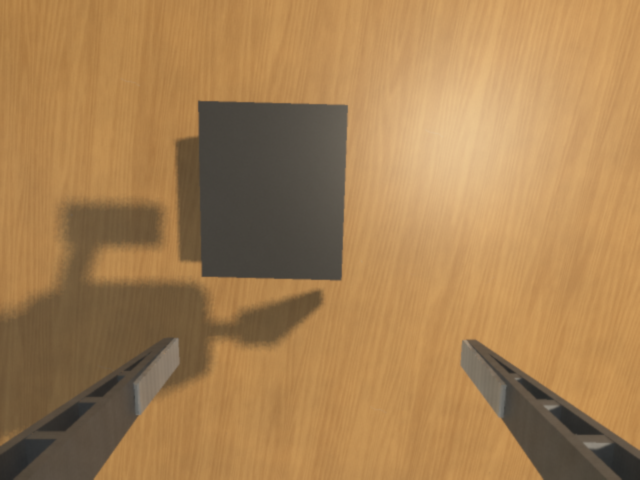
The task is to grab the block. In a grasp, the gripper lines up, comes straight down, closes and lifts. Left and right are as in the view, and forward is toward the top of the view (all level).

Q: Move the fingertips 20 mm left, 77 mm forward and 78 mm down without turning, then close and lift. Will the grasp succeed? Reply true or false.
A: true

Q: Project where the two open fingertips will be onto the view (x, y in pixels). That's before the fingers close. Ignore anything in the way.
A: (185, 145) and (377, 146)

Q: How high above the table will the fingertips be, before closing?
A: 58 mm

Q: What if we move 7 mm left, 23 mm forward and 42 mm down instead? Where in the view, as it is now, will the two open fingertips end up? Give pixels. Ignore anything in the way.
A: (193, 262) and (414, 263)

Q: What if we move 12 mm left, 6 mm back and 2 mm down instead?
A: (147, 364) and (423, 366)

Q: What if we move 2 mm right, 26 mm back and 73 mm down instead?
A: (233, 338) and (415, 339)
